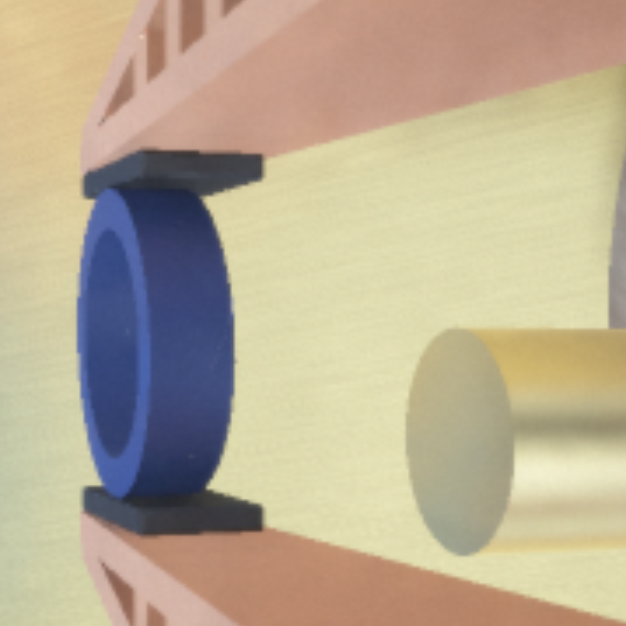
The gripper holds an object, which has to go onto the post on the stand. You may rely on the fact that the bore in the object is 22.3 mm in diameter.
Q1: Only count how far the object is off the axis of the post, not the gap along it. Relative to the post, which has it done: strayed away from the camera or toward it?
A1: away
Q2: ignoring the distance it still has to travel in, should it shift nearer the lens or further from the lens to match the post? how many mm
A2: nearer the lens, 12 mm
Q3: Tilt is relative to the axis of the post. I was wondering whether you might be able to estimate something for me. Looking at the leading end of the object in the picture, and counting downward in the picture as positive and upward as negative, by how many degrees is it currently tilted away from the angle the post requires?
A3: -1.6°
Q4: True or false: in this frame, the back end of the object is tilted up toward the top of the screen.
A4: False
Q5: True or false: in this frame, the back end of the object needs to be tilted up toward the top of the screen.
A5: True
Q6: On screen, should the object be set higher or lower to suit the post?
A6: lower
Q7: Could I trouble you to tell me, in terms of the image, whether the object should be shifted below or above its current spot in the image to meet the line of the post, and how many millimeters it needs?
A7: Below, 10 mm
